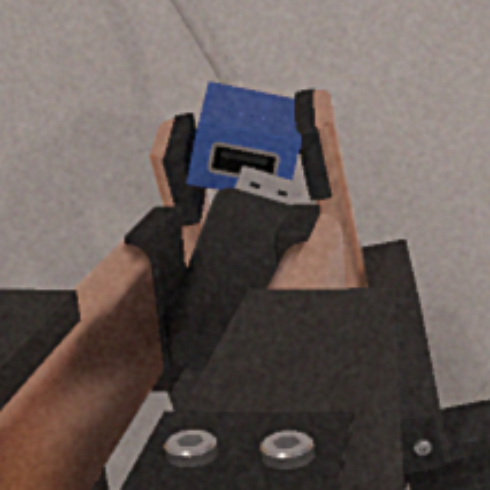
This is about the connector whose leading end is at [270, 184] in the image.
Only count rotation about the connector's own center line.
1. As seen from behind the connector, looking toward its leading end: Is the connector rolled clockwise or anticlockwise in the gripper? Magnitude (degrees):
20 degrees clockwise
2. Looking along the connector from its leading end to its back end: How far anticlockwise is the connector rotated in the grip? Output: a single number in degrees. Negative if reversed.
20
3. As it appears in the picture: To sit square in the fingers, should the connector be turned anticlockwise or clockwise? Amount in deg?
20 degrees anticlockwise
